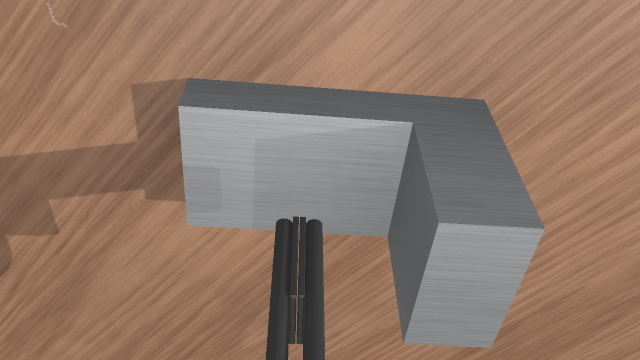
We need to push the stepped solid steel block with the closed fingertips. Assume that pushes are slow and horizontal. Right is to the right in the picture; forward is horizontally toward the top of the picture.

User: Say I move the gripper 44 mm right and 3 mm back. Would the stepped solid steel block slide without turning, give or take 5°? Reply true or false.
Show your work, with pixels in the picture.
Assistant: The push goes from [298, 240] to [494, 248].
In the picture, it goes mostly right.
The center of mass is at [378, 190]. Projected to the push's height, it's at [385, 245].
The push's line passes through the center of mass.
Pushing right, through the center of mass, slides it with almost no turn.
Answer: true
